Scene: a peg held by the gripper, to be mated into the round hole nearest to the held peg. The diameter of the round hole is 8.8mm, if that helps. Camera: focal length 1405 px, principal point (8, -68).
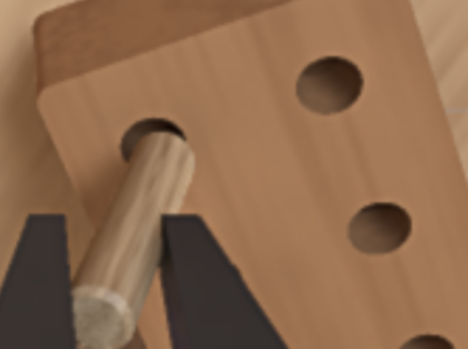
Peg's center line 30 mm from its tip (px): (113, 279)
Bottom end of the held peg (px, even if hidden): (165, 157)
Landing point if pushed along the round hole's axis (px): (163, 148)
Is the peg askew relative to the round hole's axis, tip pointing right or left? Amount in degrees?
Right, 16°
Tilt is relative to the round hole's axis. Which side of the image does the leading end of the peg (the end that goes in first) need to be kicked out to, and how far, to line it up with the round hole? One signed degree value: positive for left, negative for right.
16°
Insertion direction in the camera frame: [-0.01, -0.41, 0.91]
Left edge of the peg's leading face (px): (141, 158)
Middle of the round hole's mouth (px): (153, 145)
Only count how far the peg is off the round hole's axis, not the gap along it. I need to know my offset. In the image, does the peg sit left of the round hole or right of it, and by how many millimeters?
Right of it, 1.2 mm
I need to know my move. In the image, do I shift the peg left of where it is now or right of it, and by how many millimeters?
Left of it, 1.2 mm
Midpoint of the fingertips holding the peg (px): (111, 237)
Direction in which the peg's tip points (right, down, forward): [0.29, -0.31, 0.90]
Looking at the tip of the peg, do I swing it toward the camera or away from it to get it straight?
Toward
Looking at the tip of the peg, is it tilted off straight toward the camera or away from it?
Away
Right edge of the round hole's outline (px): (185, 139)
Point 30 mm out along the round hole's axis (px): (181, 290)
